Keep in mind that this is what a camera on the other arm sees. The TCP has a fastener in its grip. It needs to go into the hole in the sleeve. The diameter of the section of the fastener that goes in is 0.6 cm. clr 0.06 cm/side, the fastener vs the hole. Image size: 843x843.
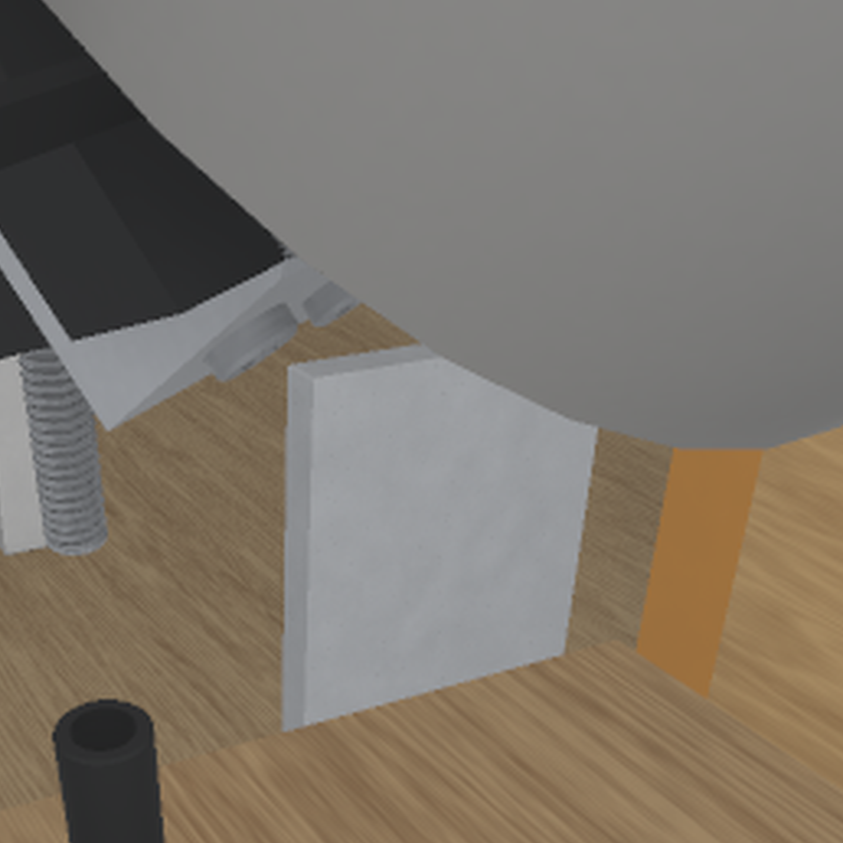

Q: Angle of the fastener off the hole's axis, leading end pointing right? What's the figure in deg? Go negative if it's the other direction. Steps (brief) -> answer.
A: Leading end at (76, 539)
10 mm back along its center line: (64, 443)
If it were straight, that would be at (64, 443)
The difference has a component of 0.0 px left
At about 11.34 px/mm, that's 0.0 / 11.34 = 0.0 mm
Its tail end leans asin(0.0 / 10) = 0° that way
Final answer: 0
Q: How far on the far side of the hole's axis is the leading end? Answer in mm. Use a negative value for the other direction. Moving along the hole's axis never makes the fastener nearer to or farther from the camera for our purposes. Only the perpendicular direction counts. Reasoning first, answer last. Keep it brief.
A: Leading end at (76, 539), hole at (103, 728)
Gap along the axis ≈ 23.7 mm
Pushed straight in, it lands at (101, 731)
Its miss has a component of 2.8 px toward the camera
Scale that way ≈ 6.06 px/mm
Offset = 2.8 / 6.06 = 0.5 mm
Final answer: -0.5
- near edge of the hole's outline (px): (105, 750)
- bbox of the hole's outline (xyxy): [69, 707, 136, 751]
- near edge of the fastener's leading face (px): (78, 556)
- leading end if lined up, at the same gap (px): (78, 536)
